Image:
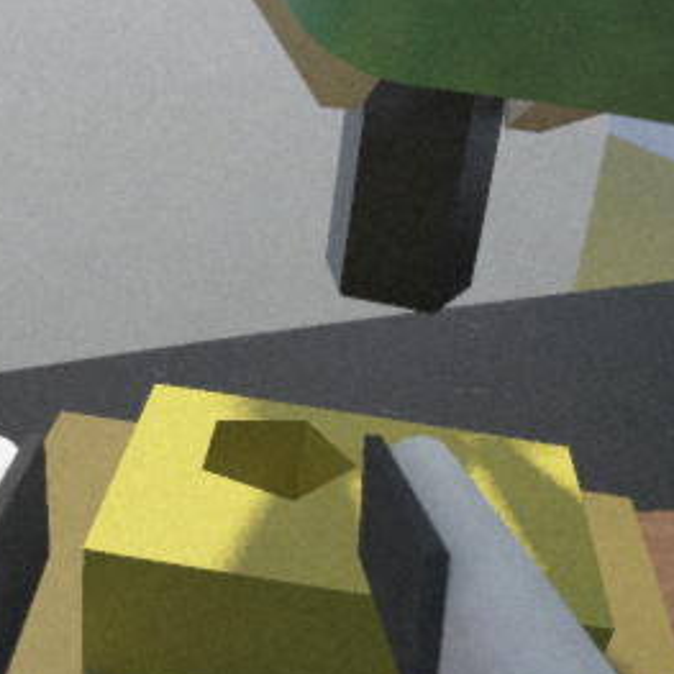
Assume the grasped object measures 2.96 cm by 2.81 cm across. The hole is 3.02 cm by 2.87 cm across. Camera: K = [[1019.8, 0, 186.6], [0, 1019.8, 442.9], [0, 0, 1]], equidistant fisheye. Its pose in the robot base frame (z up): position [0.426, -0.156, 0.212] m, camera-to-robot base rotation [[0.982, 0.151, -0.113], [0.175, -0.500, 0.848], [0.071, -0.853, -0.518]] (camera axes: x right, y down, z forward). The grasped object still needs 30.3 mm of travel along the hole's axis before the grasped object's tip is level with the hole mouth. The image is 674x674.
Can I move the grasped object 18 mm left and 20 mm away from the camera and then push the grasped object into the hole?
No. That move goes the wrong way. Twist the grasped object 11° clockwise, as seen from its top. Shift the grasped object 18 mm left and 20 mm towards the camera. Then push it straight in.

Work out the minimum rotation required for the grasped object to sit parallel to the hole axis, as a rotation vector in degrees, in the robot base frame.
[0, 0, 0]

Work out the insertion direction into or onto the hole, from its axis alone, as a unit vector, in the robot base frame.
[0.00, 0.00, -1.00]

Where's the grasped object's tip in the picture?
(394, 283)

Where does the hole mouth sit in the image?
(275, 454)

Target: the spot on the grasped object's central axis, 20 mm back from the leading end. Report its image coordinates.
(410, 185)

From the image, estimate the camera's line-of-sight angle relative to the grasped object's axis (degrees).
69

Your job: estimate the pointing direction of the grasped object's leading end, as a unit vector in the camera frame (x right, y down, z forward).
[-0.07, 0.85, 0.52]

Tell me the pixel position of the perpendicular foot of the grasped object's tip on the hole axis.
(294, 308)

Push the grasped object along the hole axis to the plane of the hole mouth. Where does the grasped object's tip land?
(370, 419)

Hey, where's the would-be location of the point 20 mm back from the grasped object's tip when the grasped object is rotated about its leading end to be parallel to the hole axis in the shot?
(410, 185)
